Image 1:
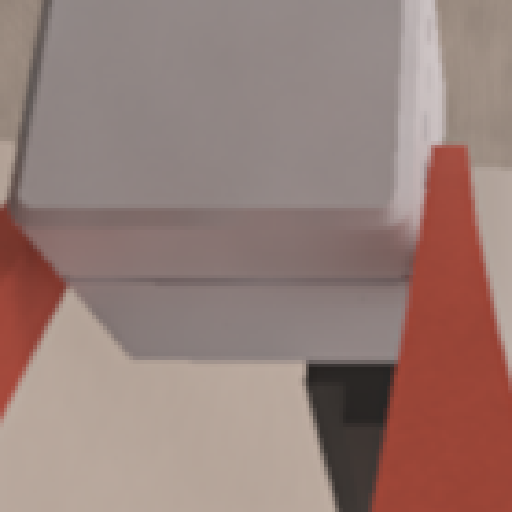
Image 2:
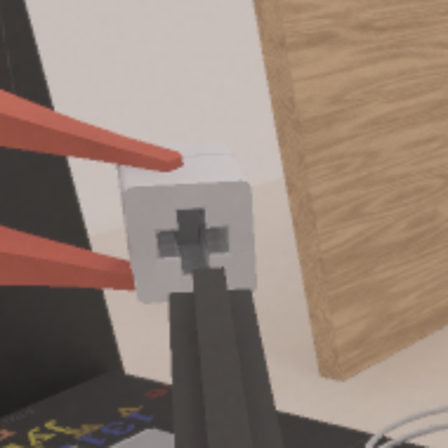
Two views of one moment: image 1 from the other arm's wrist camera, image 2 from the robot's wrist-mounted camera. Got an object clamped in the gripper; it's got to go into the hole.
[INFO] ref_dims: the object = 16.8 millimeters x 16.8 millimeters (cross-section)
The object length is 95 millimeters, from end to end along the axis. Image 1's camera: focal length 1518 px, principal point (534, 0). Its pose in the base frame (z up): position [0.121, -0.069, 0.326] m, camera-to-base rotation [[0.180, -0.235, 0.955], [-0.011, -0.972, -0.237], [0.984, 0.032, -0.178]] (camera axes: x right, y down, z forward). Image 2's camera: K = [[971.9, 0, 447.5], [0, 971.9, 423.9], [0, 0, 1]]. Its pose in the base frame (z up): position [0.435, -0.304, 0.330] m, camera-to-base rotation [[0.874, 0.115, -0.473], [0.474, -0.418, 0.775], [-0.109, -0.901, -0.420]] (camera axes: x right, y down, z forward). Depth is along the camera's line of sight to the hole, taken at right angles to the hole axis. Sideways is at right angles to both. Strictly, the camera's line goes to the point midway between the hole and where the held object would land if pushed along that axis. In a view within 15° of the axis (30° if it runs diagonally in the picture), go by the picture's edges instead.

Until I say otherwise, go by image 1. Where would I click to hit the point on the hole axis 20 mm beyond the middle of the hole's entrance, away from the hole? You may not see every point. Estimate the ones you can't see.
(313, 273)

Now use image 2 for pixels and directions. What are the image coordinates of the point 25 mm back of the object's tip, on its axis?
(218, 362)

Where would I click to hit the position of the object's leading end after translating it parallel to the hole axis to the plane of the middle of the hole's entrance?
(184, 227)

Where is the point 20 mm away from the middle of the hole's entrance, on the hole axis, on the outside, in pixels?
(204, 272)

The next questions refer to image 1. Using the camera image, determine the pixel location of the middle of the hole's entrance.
(289, 209)

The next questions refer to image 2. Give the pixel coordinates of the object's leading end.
(211, 304)

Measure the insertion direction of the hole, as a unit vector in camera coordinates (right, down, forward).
[-0.33, -0.50, 0.80]

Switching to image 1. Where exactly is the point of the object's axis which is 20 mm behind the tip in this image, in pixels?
(379, 410)

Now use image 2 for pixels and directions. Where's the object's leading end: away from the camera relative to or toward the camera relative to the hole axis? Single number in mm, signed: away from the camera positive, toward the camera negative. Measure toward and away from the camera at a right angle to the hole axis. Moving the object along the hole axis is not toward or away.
-4.5

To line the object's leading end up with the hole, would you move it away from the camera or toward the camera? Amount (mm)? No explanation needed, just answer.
4.5 mm away

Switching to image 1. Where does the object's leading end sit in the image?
(372, 359)

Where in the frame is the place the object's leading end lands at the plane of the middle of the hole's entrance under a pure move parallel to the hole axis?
(329, 227)

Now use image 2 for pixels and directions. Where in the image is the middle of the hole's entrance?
(193, 243)

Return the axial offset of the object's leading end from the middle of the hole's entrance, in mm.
48.4

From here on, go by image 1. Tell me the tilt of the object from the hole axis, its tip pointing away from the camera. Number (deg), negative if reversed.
+4

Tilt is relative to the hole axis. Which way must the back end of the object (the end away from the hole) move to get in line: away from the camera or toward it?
Away from the camera
